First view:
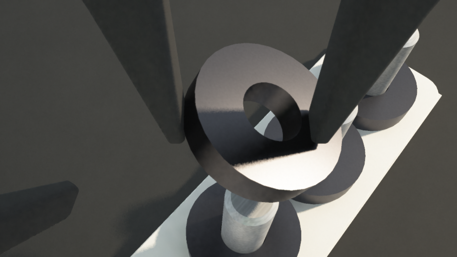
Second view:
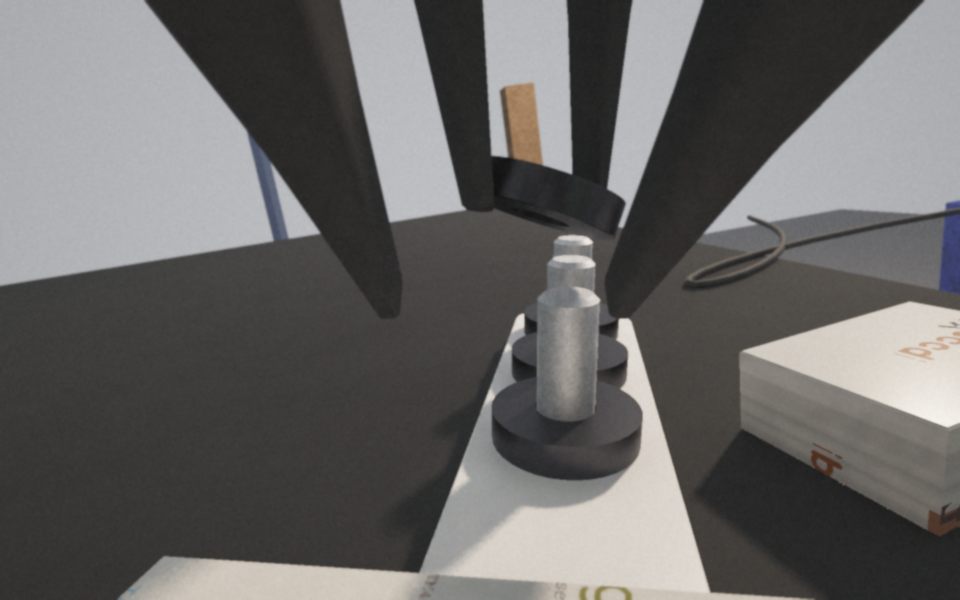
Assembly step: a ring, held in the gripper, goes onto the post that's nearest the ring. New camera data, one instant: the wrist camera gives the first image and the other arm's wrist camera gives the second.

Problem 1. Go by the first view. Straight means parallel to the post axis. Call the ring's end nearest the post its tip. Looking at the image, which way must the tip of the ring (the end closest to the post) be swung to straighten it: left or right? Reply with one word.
right
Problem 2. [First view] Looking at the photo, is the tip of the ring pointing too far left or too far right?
It's pointing too far left.
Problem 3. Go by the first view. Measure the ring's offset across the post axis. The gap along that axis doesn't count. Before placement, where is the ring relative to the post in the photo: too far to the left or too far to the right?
It's too far to the left.
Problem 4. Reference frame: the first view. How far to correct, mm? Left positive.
-4 mm
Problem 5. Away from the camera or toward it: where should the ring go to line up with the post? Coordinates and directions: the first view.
Toward it
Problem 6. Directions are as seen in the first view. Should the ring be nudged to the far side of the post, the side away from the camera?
No
